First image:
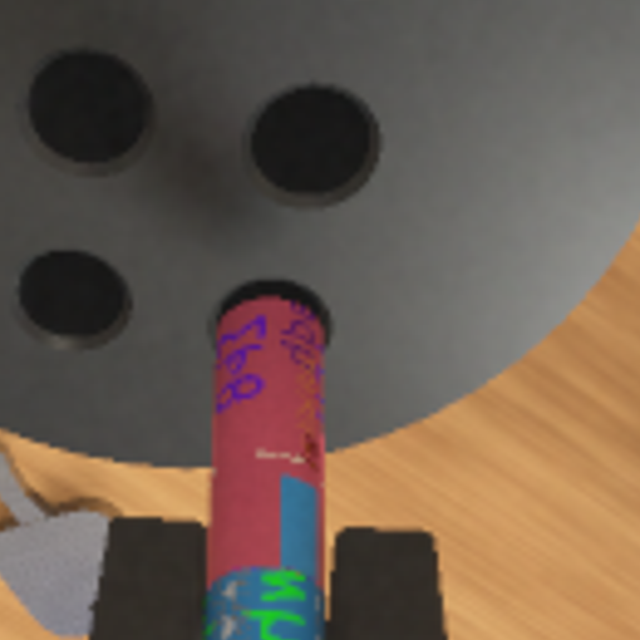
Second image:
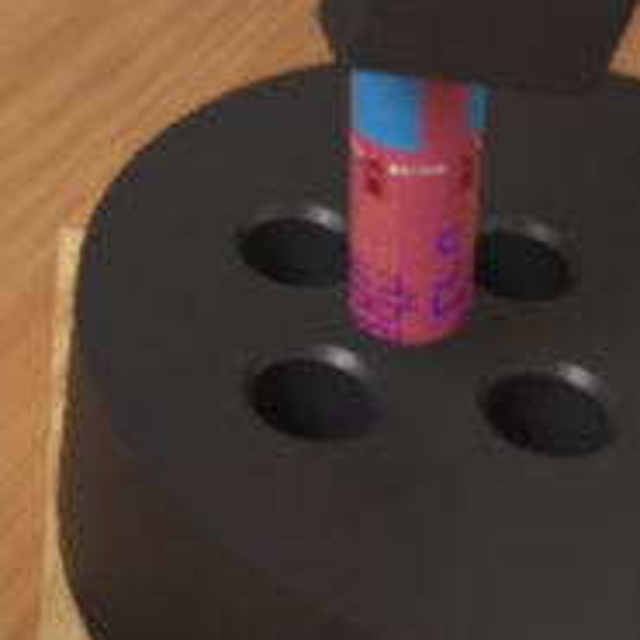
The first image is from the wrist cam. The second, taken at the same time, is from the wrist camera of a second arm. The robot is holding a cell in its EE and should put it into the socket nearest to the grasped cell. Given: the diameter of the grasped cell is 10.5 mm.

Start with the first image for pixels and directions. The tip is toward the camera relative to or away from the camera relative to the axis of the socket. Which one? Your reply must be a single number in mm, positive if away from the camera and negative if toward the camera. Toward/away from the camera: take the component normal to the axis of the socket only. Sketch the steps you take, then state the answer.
The first image: tip at (269, 333), socket at (269, 329)
The second image: tip at (409, 305), socket at (314, 391)
Let g be the gap along the axis, d the offset away from the first image's camera, and s the offset to the right in the first image
s ≈ 0.0 mm
In the first image it looks 0.4 mm out along the axis: 0.6 g + 0.8 d = 0.4
In the second image it looks 9.2 mm out along the axis: 0.74 g - 0.24 d - 0.63 s = 9.2
Solving: g = 10.1 mm, d = -7.1 mm
Answer: -7.1
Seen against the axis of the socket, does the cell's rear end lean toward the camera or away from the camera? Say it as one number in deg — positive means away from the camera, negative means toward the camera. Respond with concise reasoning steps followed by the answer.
Tip at (269, 333)
30 mm back along its center line: (264, 586)
If it were straight, that would be at (263, 551)
The difference has a component of 38.4 px away from the camera
At about 7.89 px/mm, that's 38.4 / 7.89 = 4.9 mm
Its rear end leans asin(4.9 / 30) = 9° that way, so its tip points toward the camera
Answer: 9
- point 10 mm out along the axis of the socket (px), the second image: (331, 309)
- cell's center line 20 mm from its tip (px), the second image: (416, 125)
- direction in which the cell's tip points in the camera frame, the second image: [0.11, 0.70, 0.70]
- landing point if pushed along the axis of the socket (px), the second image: (389, 388)
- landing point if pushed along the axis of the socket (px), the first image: (271, 273)
